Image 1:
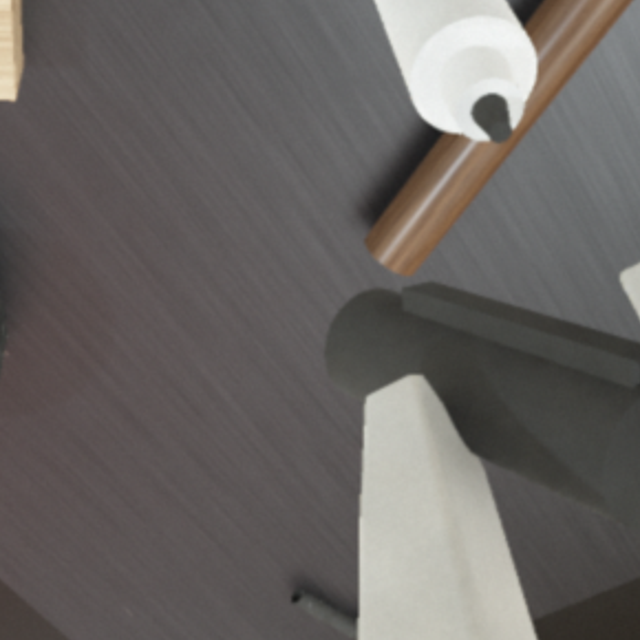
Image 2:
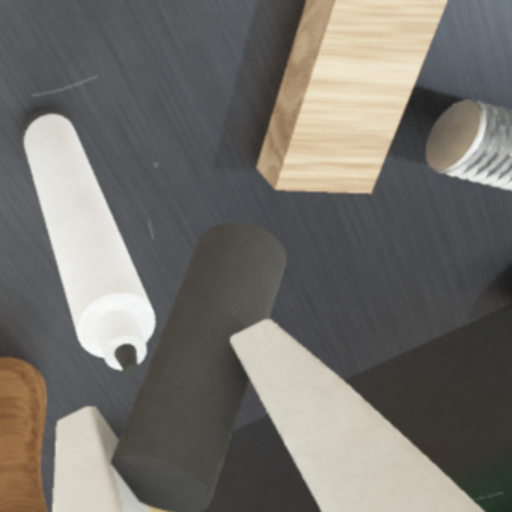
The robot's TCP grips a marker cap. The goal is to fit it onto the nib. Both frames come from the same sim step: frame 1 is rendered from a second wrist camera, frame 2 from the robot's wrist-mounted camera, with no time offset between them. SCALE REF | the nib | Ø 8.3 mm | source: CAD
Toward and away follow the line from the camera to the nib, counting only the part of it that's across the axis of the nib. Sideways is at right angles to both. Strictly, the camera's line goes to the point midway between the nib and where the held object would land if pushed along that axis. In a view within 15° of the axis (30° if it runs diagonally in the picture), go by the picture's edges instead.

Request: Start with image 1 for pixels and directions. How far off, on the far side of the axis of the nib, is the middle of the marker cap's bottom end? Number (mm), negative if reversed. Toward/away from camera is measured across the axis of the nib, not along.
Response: 18.6
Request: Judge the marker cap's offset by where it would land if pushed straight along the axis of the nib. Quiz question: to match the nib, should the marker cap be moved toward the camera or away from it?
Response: Toward it
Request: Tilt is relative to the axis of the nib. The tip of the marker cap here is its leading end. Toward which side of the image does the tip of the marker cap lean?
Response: Left
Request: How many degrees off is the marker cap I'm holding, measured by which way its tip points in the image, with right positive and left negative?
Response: -32.2°
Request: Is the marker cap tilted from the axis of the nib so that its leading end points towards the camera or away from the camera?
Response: Away
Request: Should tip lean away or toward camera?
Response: toward
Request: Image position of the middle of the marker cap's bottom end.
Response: (371, 343)
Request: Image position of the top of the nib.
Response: (500, 132)
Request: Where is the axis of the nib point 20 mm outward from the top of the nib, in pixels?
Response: (548, 231)
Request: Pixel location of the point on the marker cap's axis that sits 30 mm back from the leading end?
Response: (555, 416)
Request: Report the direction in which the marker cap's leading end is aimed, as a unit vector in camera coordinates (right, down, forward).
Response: [-0.44, -0.23, 0.87]
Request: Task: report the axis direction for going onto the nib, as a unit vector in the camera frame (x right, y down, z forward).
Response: [0.00, -0.60, 0.80]
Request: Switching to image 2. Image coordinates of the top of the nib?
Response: (131, 370)
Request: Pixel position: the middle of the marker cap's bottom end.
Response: (240, 253)
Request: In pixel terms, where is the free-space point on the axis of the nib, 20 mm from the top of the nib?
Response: (158, 446)
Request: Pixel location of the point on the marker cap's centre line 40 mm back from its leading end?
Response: (163, 470)
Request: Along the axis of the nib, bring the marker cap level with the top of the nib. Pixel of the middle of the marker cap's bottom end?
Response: (231, 241)
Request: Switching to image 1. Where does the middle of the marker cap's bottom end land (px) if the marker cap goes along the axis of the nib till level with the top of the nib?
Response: (366, 322)
